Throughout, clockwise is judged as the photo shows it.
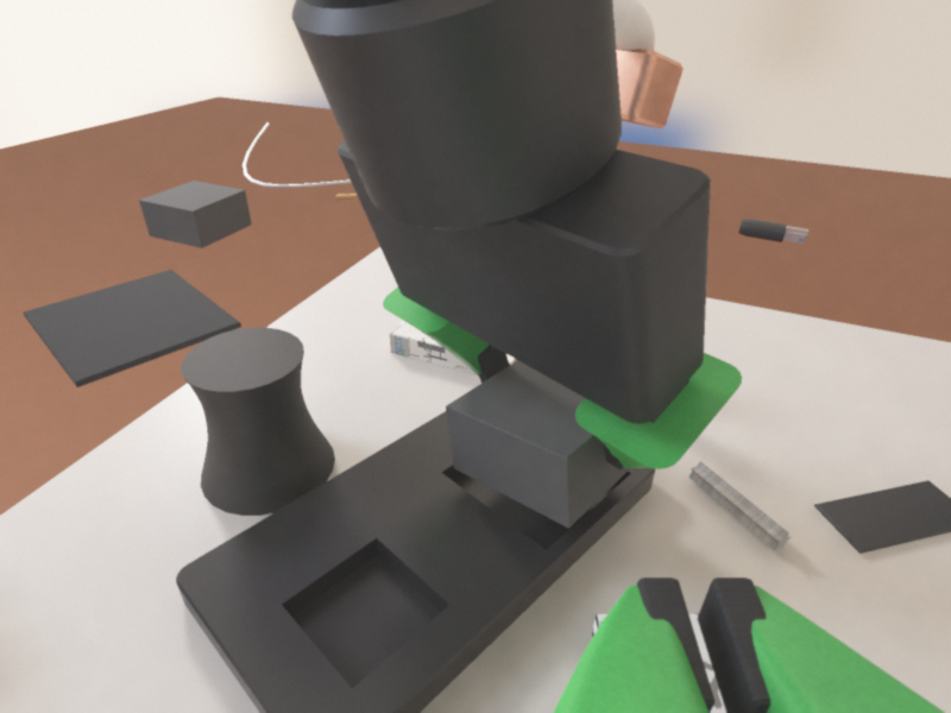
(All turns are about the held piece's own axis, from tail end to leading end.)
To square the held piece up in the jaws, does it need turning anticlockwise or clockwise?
clockwise
